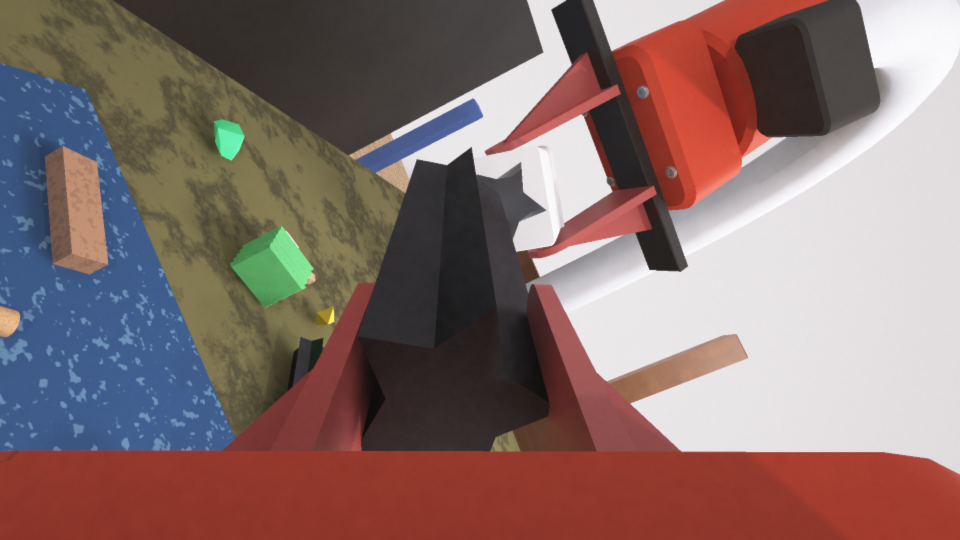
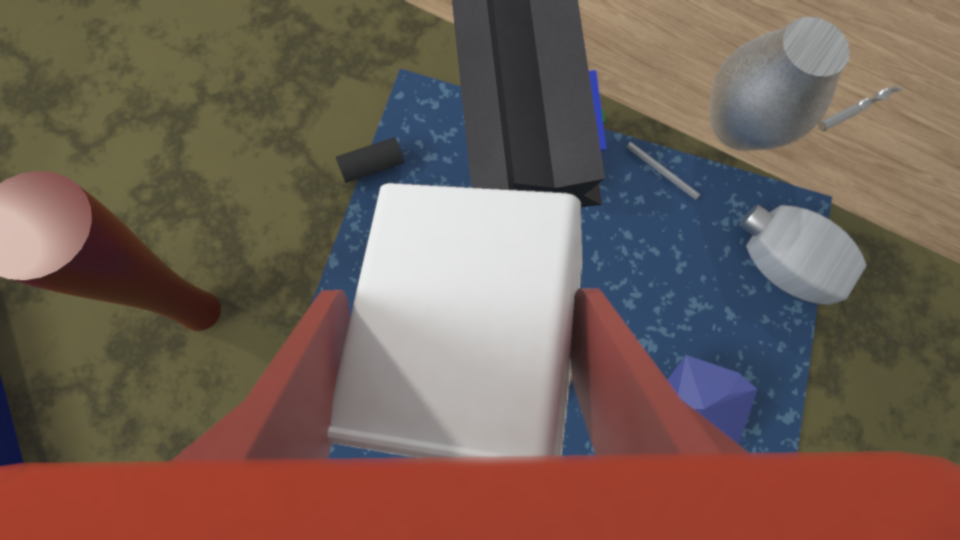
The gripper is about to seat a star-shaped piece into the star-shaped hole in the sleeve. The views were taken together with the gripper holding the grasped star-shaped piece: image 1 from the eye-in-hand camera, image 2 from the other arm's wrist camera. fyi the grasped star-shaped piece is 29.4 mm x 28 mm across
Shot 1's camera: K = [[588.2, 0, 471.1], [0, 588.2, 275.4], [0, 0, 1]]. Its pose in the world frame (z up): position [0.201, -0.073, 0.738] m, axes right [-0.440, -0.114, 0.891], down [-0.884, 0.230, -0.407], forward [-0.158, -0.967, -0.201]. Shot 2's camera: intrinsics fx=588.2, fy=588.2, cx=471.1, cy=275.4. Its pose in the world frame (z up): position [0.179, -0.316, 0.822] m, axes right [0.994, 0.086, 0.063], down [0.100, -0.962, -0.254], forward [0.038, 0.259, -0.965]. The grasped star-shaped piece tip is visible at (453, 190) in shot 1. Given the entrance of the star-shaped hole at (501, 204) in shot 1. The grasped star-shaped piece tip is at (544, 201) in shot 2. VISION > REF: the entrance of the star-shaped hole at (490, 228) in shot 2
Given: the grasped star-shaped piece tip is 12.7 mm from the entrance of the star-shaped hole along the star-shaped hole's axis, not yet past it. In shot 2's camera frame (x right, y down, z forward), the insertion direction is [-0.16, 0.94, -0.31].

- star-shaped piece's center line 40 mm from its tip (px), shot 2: (522, 34)
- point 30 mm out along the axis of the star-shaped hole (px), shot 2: (511, 95)
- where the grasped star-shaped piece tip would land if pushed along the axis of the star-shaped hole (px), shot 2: (537, 256)
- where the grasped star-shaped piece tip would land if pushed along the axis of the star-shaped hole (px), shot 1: (460, 188)
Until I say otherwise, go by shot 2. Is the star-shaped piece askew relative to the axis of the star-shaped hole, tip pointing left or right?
right
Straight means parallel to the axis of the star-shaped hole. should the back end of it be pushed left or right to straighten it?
right
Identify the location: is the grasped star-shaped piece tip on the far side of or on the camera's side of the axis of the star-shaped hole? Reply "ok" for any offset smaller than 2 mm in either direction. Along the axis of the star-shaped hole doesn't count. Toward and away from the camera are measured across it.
far side
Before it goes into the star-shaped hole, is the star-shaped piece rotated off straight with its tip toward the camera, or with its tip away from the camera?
It's rotated with its tip away from the camera.
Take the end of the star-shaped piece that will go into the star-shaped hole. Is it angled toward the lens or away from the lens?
Away from the lens
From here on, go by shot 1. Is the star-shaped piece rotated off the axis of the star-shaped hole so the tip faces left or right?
left
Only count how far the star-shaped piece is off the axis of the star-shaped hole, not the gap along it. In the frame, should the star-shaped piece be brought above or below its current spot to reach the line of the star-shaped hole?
Below
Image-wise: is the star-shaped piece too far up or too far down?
Too far up
